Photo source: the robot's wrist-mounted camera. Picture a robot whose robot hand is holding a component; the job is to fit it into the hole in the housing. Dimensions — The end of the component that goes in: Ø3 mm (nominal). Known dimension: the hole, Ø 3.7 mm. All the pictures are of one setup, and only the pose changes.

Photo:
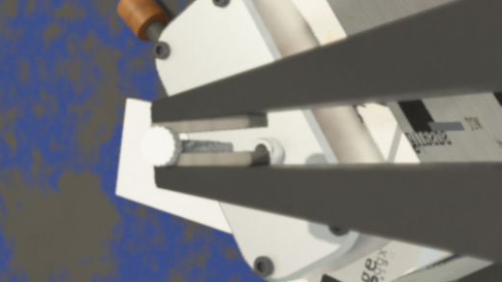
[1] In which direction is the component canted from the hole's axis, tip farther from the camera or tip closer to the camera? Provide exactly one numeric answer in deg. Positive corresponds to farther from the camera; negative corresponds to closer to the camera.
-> 10
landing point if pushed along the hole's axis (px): (269, 146)

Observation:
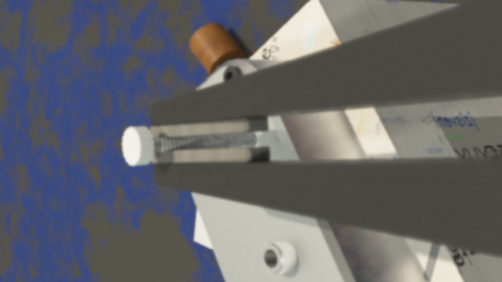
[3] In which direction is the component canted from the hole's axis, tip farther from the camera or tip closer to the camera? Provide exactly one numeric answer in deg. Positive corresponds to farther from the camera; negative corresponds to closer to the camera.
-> -7
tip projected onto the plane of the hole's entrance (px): (254, 139)

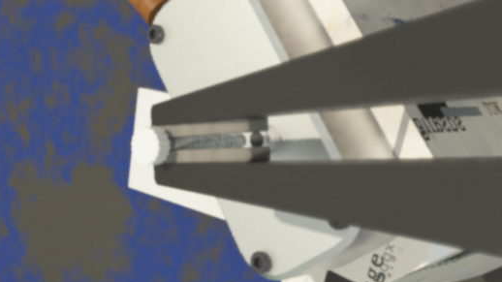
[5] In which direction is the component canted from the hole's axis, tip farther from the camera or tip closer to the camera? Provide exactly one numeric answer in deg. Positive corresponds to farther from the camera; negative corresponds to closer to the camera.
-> 0
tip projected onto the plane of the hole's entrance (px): (256, 139)

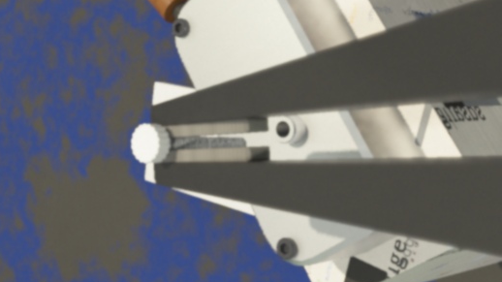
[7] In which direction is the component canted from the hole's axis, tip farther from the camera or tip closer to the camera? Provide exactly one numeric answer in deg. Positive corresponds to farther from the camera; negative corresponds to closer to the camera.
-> 0
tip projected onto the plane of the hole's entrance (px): (283, 141)

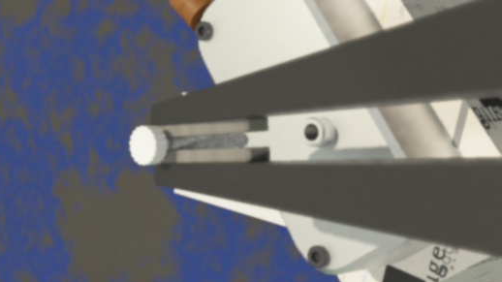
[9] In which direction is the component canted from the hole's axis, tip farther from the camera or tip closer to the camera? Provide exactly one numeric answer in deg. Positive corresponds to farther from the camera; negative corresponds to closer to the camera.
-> 0
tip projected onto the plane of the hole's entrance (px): (286, 137)

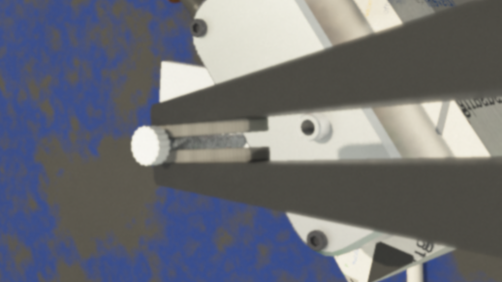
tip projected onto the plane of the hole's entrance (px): (307, 127)

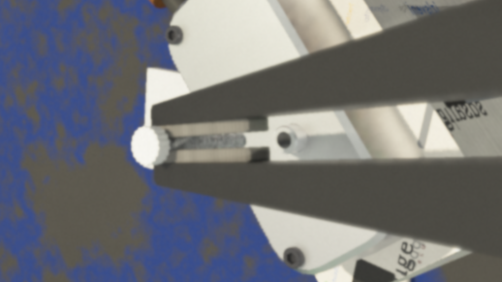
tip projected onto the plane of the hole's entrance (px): (277, 134)

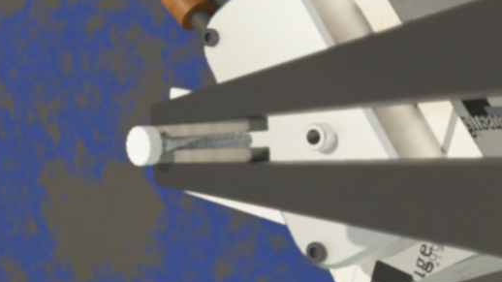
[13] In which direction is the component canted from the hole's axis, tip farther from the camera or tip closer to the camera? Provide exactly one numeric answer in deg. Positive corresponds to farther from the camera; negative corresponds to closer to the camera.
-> -7
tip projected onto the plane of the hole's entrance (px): (321, 136)
